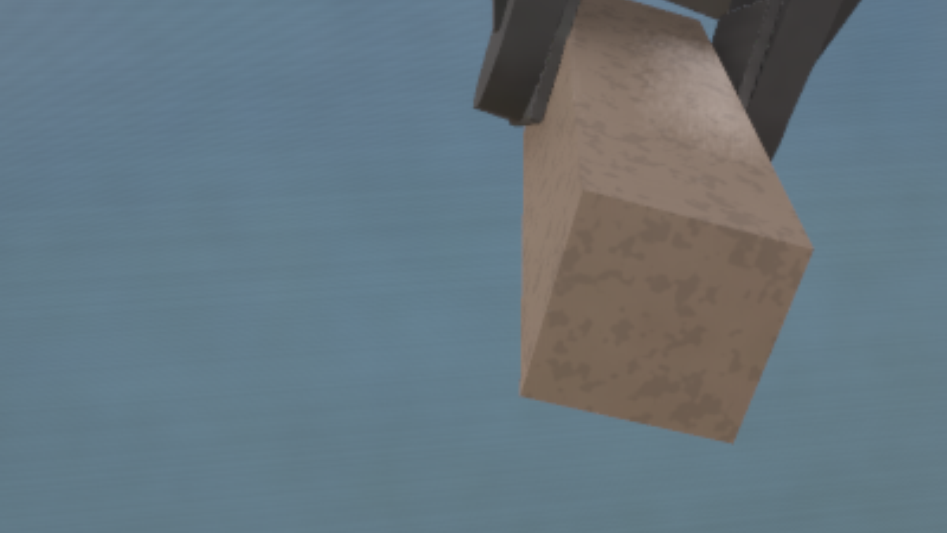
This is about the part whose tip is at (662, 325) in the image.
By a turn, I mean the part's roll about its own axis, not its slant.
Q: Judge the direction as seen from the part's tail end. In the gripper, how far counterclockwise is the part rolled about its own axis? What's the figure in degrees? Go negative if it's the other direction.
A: -5
